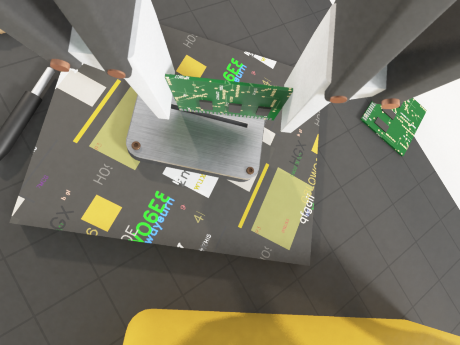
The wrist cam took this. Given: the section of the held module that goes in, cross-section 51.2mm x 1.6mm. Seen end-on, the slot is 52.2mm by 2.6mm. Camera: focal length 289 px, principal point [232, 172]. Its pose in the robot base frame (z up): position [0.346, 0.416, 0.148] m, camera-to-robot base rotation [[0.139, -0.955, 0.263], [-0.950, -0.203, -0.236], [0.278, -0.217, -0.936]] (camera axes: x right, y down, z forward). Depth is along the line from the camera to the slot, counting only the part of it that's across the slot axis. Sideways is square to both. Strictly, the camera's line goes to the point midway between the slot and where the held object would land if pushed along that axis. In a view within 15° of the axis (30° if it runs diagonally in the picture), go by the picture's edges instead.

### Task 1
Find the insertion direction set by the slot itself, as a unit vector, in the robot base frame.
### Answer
[0.00, 0.00, -1.00]

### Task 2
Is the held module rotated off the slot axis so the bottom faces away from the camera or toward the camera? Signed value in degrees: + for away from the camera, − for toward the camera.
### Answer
13

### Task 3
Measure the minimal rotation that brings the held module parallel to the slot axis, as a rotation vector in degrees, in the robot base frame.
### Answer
[12, 10, 0]

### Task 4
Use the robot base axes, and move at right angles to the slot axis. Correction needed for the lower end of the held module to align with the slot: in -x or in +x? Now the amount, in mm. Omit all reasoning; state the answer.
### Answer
-x, 0.6 mm

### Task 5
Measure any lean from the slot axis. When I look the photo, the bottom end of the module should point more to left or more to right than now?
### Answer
left

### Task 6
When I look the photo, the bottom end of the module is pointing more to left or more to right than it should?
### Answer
right

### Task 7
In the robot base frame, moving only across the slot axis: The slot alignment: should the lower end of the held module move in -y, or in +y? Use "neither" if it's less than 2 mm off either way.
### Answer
+y

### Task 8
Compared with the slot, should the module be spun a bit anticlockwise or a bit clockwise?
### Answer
clockwise

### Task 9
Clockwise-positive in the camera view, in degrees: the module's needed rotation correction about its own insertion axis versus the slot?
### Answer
4°

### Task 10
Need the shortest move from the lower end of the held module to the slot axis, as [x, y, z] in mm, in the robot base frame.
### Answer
[-0.6, 11.9, 0.0]
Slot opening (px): [203, 114]
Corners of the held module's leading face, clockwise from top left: [181, 107], [272, 117], [272, 120], [181, 110]
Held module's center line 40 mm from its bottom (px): [229, 85]
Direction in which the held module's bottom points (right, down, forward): [-0.04, 0.09, 1.00]
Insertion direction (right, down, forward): [-0.28, 0.22, 0.94]
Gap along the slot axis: 5.9 mm
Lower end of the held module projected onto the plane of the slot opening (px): [224, 118]
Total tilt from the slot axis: 16°
